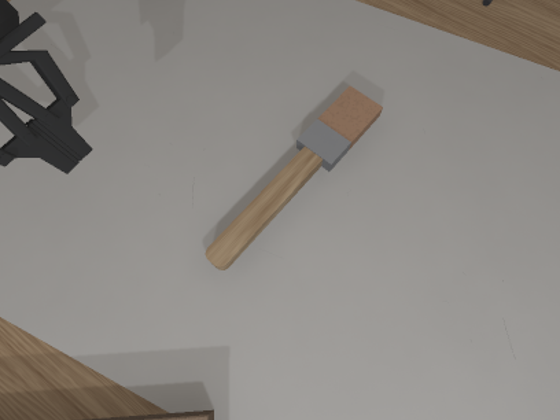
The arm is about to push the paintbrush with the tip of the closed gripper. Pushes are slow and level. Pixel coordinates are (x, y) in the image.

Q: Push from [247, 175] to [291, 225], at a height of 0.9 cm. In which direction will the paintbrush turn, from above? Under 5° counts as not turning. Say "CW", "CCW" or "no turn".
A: CCW
